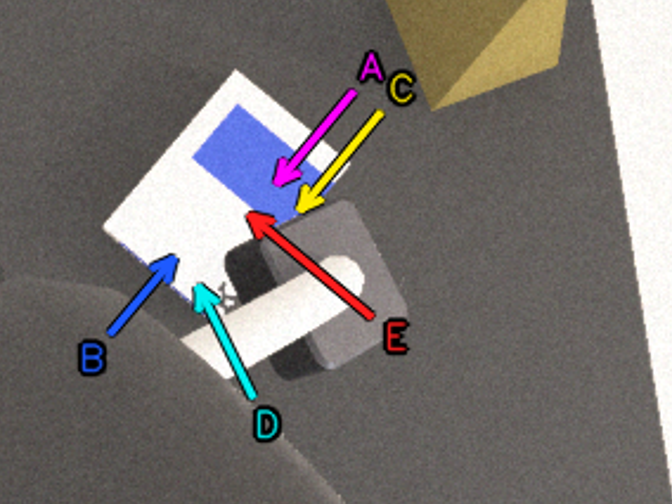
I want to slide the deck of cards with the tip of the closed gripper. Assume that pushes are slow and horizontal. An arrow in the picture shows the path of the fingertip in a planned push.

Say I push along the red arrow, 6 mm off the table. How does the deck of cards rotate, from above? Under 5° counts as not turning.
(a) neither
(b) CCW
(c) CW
a
